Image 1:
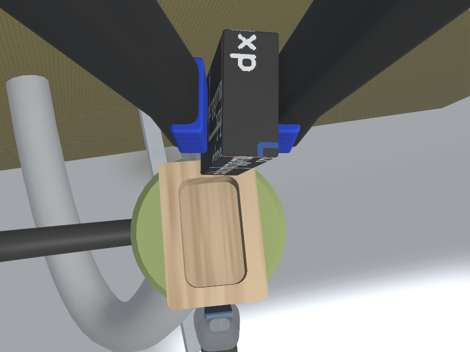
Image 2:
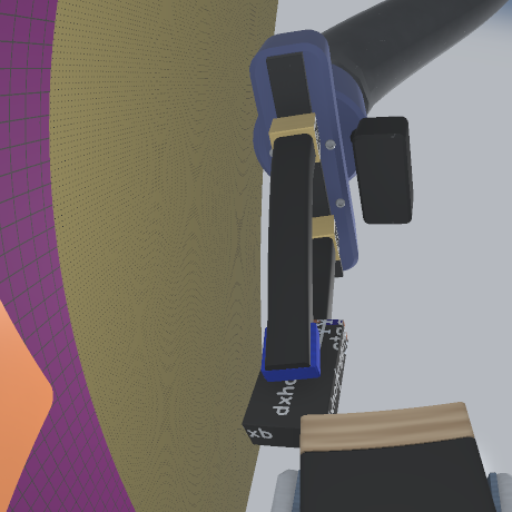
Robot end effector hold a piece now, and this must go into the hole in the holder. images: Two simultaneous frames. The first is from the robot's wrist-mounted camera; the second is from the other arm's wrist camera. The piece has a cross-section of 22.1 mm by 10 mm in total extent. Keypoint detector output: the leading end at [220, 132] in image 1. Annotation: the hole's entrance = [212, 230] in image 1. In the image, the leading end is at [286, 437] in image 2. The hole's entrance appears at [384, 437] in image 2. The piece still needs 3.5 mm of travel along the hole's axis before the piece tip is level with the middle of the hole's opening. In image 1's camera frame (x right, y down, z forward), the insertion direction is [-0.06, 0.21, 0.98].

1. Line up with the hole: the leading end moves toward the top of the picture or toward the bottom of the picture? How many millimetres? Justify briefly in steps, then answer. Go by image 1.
Leading end at [220, 132], hole at [212, 230]
Gap along the axis ≈ 3.5 mm
Pushed straight in, it lands at [219, 136]
Its miss has a component of 93.8 px toward the top of the picture
Scale that way ≈ 3.75 px/mm
Offset = 93.8 / 3.75 = 25.0 mm
So: down, 25.0 mm
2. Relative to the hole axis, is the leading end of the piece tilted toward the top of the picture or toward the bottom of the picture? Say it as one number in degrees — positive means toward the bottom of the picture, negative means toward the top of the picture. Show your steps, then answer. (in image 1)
Leading end at [220, 132]
30 mm back along its center line: [238, 108]
If it were straight, that would be at [224, 88]
The difference has a component of 18.6 px toward the bottom of the picture
At about 4.75 px/mm, that's 18.6 / 4.75 = 3.9 mm
Its back end leans asin(3.9 / 30) = 7° that way, so its leading end points toward the top of the picture
So: -7
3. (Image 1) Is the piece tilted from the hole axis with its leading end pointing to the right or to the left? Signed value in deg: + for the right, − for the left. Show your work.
Leading end at [220, 132]
30 mm back along its center line: [238, 108]
If it were straight, that would be at [224, 88]
The difference has a component of 14.4 px to the right
At about 5.02 px/mm, that's 14.4 / 5.02 = 2.9 mm
Its back end leans asin(2.9 / 30) = 6° that way, so its leading end points to the left
So: -6
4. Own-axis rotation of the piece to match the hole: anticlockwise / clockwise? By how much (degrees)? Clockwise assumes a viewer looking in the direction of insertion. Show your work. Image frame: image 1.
Across its leading end, its midline runs from [201, 132] to [239, 133]
Matched to the hole, that would run from [201, 134] to [239, 131]
So it's rolled about 5° clockwise
So: anticlockwise, 5°
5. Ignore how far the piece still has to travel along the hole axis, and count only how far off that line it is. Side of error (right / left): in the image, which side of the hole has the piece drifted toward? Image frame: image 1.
Right
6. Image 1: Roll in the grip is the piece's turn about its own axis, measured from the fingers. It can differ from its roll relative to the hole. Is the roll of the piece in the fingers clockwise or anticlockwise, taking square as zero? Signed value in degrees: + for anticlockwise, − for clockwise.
-1
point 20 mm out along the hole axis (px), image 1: [213, 221]
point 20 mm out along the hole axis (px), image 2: [376, 375]
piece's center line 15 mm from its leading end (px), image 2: [296, 395]
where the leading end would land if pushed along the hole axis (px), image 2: [286, 449]
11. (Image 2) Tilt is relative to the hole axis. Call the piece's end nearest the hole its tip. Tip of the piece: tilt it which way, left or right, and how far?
8° to the right
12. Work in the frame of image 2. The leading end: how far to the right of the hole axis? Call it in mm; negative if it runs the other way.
-24.3
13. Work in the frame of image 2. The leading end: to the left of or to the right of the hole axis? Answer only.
left
